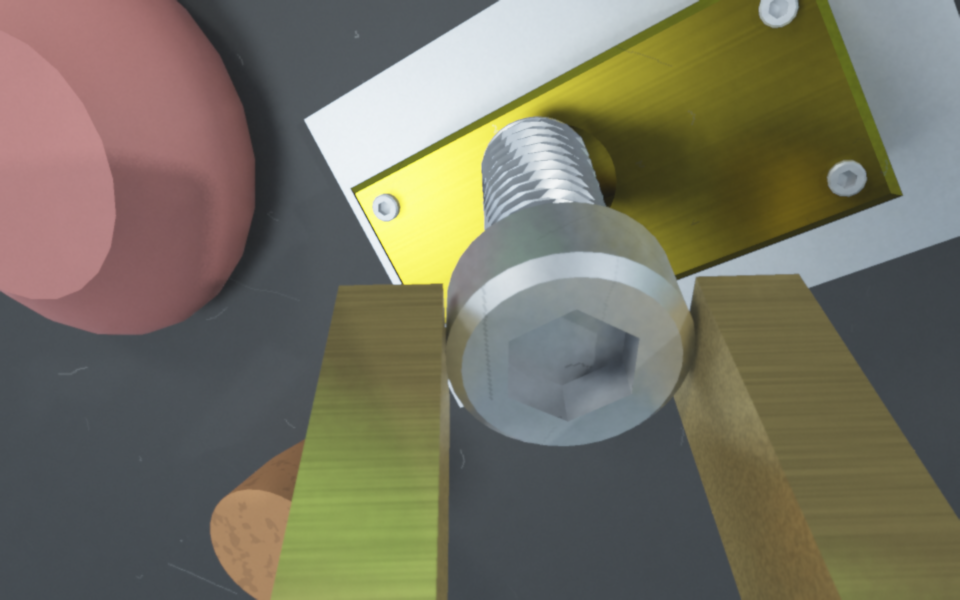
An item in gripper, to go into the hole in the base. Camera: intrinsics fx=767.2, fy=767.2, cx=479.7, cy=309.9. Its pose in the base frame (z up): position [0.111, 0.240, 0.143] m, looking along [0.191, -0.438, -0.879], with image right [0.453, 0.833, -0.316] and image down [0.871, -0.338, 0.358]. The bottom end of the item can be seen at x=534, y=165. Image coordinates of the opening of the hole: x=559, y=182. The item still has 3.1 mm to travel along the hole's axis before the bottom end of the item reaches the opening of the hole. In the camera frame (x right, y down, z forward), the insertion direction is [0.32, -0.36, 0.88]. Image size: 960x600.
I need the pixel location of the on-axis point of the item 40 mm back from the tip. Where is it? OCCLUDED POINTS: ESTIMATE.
x=566, y=336

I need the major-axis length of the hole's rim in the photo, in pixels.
113 px

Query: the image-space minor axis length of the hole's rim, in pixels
109 px

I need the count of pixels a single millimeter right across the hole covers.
6.6

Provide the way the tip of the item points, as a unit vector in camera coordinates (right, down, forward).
[-0.02, -0.59, 0.81]

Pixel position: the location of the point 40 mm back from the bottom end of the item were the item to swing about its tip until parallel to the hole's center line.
x=431, y=243

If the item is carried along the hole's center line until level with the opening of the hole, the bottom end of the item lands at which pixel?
x=539, y=161

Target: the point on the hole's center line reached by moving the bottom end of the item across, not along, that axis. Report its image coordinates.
x=554, y=186

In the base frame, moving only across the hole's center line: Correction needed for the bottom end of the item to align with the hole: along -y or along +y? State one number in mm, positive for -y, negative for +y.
-1.4

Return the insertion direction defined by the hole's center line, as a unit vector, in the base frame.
[0.00, 0.00, -1.00]

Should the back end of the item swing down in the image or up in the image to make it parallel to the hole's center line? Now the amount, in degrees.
Up, 14°

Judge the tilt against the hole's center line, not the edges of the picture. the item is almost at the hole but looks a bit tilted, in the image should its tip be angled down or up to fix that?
its tip should be angled down.

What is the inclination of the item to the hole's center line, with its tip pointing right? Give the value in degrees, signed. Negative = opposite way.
-19

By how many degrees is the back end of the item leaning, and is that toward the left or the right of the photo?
19°, toward the right.

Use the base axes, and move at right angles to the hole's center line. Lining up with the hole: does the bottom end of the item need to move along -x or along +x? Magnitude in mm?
+x, 4.0 mm

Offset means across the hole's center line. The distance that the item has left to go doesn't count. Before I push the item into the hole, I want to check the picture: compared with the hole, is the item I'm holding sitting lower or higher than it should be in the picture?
higher

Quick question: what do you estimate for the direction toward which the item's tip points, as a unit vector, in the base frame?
[-0.37, -0.17, -0.91]
